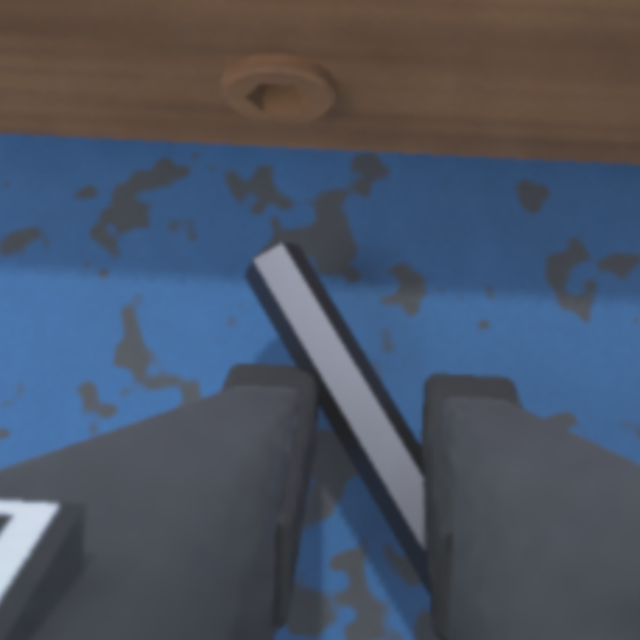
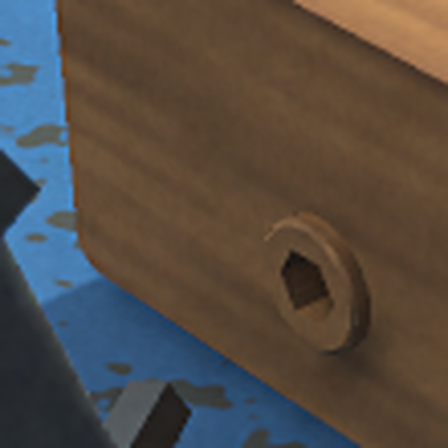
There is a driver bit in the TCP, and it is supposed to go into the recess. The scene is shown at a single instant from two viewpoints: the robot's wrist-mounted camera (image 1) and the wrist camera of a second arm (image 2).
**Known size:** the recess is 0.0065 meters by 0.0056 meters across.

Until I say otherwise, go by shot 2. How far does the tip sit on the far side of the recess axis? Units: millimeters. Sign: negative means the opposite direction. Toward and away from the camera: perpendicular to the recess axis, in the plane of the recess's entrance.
2.3
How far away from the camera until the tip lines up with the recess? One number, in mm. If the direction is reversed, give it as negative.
-2.3
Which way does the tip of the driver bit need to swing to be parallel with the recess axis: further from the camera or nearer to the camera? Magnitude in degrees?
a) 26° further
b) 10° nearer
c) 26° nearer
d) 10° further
c
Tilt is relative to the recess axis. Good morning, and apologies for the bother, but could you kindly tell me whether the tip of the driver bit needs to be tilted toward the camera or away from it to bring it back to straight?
Toward
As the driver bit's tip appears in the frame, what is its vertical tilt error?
Tip tilted up
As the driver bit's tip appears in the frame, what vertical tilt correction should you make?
Tip tilted down
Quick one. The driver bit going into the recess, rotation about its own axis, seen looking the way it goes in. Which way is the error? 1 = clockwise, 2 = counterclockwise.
2
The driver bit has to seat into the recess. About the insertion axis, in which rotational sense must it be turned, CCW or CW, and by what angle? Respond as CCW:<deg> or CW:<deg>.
CW:5
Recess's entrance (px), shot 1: (278, 98)
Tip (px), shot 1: (269, 257)
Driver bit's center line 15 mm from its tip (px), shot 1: (350, 393)
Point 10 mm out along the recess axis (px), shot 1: (269, 193)
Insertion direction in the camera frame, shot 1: [0.06, -0.89, 0.45]
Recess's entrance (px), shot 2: (306, 288)
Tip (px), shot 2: (156, 406)
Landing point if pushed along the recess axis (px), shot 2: (310, 332)
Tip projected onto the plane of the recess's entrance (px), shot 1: (281, 118)
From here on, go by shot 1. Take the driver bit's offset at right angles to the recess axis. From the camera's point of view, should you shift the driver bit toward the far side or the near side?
The near side
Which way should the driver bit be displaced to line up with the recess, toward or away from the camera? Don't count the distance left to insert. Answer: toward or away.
toward
